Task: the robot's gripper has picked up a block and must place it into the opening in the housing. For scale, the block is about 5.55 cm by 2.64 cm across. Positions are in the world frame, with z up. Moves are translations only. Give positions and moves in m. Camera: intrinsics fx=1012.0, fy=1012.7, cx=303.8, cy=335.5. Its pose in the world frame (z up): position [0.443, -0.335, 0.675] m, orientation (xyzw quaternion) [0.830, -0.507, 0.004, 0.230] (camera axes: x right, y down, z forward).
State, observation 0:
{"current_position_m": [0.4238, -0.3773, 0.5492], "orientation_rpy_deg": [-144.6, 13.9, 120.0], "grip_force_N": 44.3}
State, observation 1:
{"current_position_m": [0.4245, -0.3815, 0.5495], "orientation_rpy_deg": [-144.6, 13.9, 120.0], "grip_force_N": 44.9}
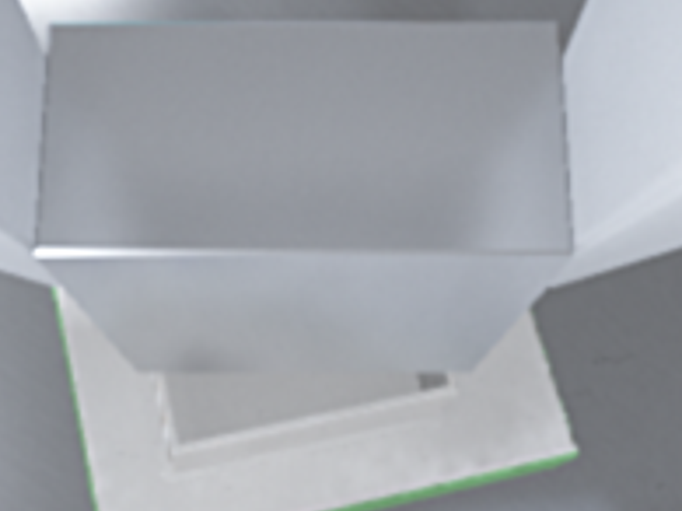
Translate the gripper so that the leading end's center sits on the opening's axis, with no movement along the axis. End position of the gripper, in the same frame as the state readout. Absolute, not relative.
[0.4264, -0.3842, 0.5495]
